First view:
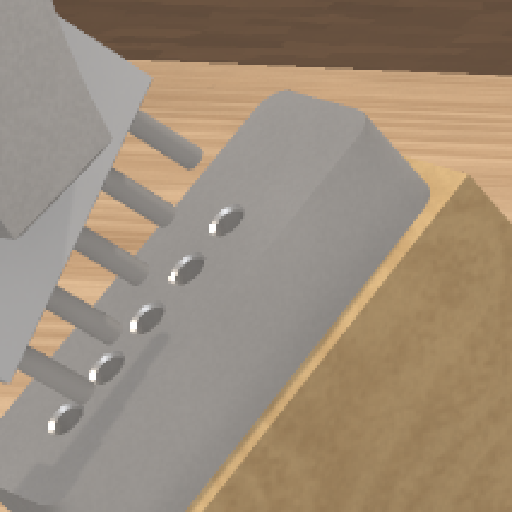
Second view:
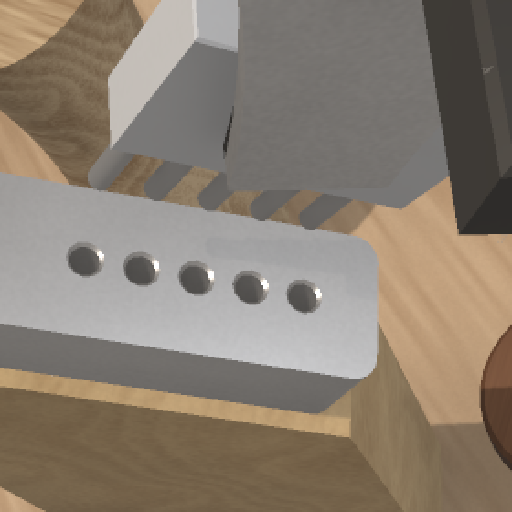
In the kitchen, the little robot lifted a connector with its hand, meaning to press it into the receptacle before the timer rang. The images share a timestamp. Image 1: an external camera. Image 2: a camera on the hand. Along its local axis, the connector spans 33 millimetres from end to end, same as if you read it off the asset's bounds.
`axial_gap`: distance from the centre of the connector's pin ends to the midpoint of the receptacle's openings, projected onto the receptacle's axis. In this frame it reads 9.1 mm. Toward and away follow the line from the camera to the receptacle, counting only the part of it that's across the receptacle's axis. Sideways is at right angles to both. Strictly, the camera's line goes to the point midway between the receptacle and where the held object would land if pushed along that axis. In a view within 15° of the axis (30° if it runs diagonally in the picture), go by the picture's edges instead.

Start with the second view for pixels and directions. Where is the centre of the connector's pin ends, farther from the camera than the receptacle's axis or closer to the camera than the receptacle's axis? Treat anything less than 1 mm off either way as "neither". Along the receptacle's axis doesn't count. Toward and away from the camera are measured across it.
Farther
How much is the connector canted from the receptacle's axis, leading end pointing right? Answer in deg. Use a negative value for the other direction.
-11.4
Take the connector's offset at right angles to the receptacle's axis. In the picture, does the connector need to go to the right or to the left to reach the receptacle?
It needs to go to the right.
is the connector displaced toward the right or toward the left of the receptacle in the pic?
toward the left
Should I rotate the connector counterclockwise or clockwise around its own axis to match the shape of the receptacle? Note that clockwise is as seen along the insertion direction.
Clockwise
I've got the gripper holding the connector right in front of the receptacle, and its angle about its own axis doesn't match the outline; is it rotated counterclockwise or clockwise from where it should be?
It's rotated 7.3° counterclockwise from where it should be.
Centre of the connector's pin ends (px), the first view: (140, 274)
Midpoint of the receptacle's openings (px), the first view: (147, 318)
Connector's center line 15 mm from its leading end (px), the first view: (50, 220)
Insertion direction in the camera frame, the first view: [0.45, 0.65, 0.61]
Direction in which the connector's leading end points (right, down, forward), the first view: [0.56, 0.48, 0.67]
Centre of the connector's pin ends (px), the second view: (208, 200)
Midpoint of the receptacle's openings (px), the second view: (196, 278)
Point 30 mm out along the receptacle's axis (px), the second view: (273, 153)
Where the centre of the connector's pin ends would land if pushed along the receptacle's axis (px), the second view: (189, 235)
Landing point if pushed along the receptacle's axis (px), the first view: (183, 319)
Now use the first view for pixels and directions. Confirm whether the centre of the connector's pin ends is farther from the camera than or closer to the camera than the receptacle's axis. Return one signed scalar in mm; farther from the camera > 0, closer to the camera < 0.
-5.9
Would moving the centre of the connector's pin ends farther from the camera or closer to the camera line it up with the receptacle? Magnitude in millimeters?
Farther, 5.9 mm
